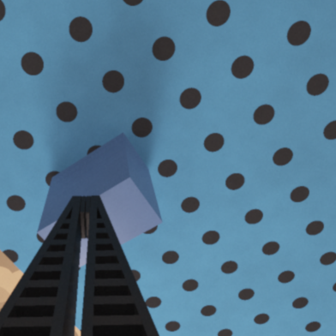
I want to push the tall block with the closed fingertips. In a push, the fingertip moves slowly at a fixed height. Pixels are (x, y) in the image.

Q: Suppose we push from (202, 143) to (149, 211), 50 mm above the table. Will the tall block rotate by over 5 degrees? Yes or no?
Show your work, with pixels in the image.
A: In the image, it goes mostly down.
The center of mass is at (99, 196). Projected to the push's height, it's at (99, 209).
The push's line passes right of the center of mass.
Pushing down, right of the center of mass, turns it clockwise.
Answer: Yes
